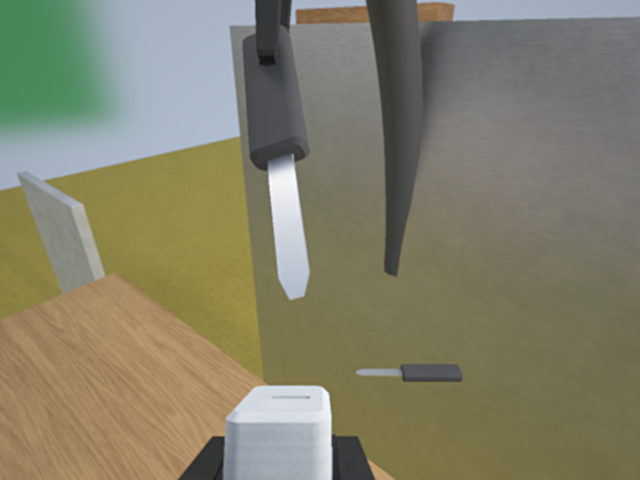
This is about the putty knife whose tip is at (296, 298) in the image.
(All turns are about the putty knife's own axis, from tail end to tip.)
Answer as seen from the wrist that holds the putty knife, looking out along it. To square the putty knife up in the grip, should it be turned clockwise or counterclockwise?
Counterclockwise
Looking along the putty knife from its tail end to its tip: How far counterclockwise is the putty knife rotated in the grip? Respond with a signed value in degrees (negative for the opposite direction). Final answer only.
-14.8
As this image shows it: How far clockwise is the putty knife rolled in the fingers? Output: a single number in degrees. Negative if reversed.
-14.8
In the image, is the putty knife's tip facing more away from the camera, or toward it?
Toward
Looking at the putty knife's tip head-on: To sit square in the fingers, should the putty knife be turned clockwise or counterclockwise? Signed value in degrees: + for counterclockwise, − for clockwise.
-14.8
